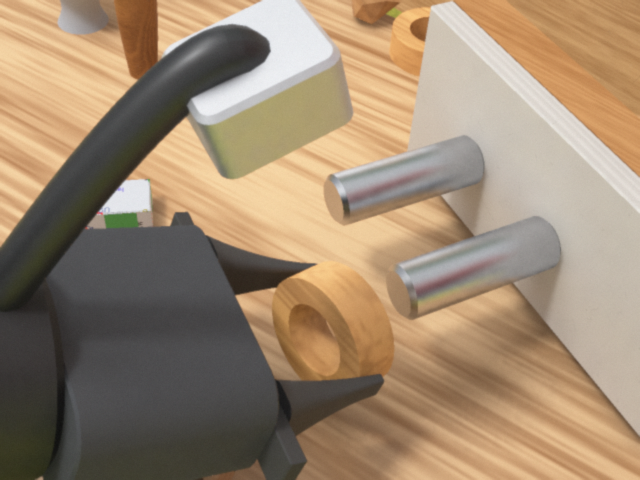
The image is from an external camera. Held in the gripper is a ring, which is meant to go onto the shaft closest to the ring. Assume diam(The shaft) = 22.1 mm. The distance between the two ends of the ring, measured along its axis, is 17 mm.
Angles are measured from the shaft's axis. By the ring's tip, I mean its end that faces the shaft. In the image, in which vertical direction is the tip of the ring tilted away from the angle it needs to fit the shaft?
Up
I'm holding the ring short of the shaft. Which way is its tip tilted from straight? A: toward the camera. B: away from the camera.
B
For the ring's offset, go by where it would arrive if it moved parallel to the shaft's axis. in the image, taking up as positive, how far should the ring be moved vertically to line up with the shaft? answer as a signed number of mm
+3.4 mm
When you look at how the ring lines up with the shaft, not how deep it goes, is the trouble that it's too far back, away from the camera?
Yes
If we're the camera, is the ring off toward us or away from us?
away from us
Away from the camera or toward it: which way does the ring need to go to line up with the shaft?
toward
